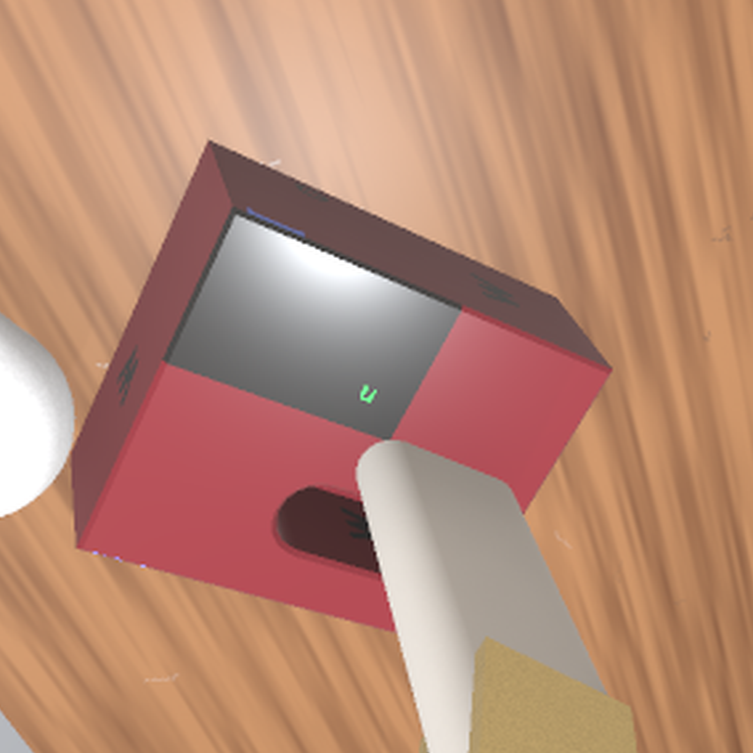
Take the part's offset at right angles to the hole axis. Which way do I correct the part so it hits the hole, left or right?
left
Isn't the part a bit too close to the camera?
Yes
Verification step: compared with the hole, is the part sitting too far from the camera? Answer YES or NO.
NO
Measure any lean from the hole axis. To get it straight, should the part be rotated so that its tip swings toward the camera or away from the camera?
Toward the camera
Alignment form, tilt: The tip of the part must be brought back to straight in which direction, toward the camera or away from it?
The tip must be brought back 5° toward the camera.
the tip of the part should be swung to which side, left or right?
left
